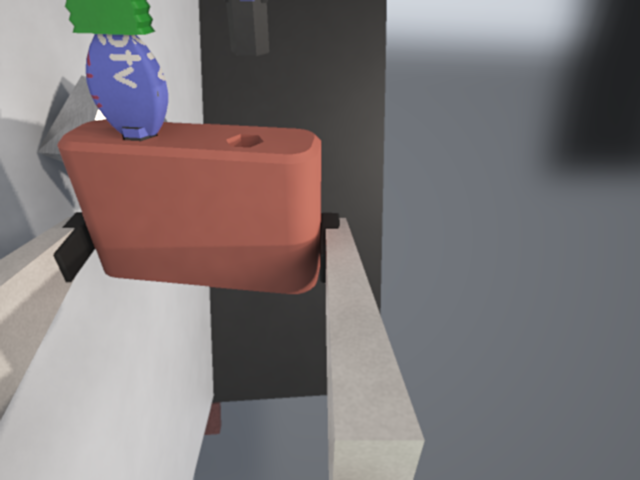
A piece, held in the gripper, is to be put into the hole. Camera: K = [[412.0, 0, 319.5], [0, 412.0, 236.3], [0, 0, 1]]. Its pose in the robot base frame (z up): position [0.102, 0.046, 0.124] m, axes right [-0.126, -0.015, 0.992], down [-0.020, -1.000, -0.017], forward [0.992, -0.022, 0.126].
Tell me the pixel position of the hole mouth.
[245, 140]

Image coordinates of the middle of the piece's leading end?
[250, 52]

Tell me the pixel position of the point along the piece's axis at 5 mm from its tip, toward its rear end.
[248, 29]

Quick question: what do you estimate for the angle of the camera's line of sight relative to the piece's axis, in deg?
80

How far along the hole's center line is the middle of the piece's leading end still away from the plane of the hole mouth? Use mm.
23 mm

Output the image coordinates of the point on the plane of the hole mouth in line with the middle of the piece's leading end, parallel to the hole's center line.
[257, 144]

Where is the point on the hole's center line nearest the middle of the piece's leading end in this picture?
[236, 50]

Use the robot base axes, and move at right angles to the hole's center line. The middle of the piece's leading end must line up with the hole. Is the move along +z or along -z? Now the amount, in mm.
3 mm -z

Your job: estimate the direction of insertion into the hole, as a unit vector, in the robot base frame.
[0.54, -0.84, 0.05]

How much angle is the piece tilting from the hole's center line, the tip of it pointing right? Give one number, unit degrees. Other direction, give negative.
0

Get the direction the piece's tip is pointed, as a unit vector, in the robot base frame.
[0.54, -0.84, 0.05]

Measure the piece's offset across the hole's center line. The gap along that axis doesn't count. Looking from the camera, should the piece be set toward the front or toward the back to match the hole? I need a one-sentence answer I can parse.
It should be set toward the back.

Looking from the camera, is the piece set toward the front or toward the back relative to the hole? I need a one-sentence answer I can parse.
It is set toward the front.
